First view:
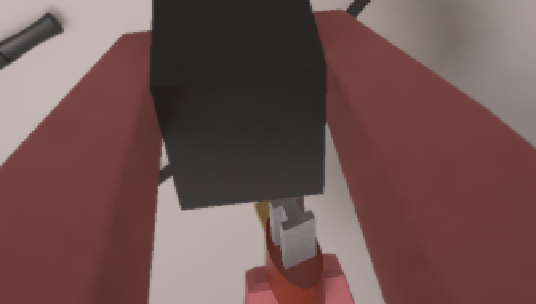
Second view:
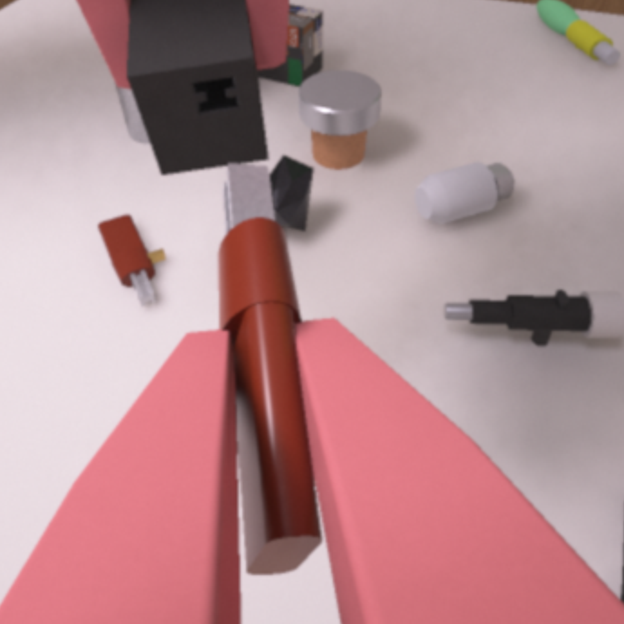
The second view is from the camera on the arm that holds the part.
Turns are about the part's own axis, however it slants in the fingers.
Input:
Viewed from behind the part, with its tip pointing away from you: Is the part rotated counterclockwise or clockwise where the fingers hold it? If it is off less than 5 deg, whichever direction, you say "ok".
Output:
Clockwise
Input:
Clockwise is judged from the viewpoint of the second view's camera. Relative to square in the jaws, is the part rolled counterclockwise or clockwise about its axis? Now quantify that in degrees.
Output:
Clockwise, 13 deg
